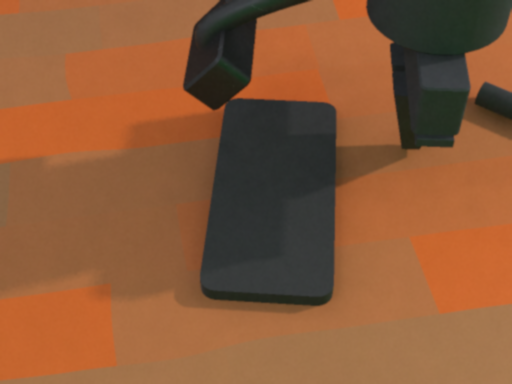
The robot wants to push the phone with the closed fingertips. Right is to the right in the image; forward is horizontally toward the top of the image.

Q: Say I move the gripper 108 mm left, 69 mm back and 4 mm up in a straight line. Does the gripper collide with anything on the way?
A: Yes.
